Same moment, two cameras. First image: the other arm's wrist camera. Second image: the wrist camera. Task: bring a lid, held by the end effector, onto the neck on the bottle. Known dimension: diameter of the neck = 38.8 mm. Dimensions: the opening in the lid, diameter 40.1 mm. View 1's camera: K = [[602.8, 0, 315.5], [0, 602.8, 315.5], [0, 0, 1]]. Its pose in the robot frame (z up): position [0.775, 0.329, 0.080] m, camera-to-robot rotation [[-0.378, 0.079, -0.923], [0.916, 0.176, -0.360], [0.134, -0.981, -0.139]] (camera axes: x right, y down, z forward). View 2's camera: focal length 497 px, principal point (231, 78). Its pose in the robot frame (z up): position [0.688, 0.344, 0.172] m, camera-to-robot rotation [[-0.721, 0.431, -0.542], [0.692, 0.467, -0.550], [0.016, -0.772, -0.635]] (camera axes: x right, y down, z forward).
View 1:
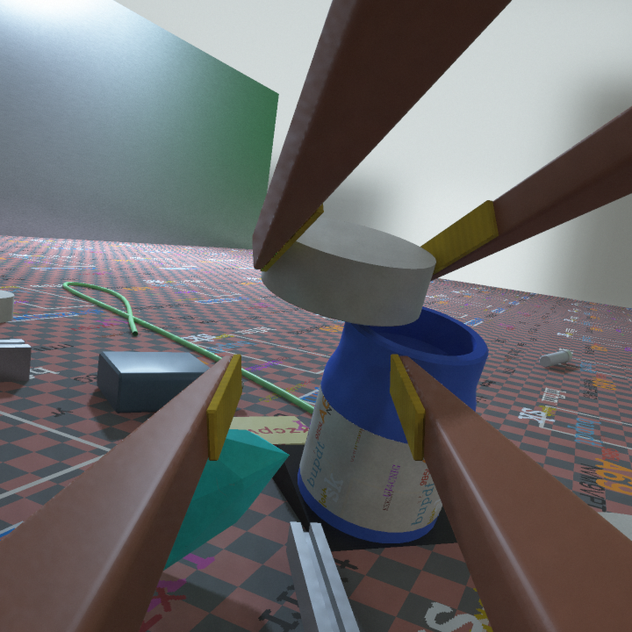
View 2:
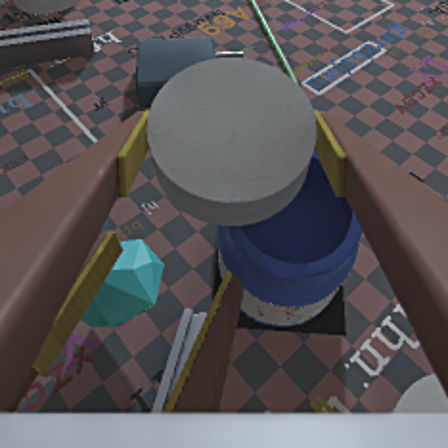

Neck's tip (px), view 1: (418, 327)
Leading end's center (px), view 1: (340, 293)
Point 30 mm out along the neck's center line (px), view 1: (451, 219)
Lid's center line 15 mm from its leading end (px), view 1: (353, 240)
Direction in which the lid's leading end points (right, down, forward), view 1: [-0.22, 0.91, 0.34]
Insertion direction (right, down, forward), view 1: [-0.22, 0.90, 0.37]
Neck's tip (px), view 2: (294, 204)
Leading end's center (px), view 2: (231, 150)
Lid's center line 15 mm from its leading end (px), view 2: (232, 123)
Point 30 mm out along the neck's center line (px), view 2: (307, 153)
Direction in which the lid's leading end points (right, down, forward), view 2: [-0.02, 0.61, 0.79]
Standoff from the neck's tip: 2 mm
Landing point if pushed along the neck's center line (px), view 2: (231, 154)
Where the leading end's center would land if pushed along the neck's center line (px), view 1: (338, 300)
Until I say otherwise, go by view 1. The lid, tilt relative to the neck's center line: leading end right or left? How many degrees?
Left, 0.1°
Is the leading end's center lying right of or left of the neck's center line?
Left
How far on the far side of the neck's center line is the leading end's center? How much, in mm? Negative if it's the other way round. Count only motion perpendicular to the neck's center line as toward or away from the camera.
4
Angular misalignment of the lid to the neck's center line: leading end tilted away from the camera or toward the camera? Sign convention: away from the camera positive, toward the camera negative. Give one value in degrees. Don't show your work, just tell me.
-1.8
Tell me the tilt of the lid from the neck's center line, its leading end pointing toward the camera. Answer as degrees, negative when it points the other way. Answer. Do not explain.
1.8
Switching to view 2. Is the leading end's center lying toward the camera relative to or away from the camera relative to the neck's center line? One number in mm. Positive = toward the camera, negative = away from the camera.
-13
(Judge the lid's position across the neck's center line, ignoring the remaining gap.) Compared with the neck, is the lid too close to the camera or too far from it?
Too far
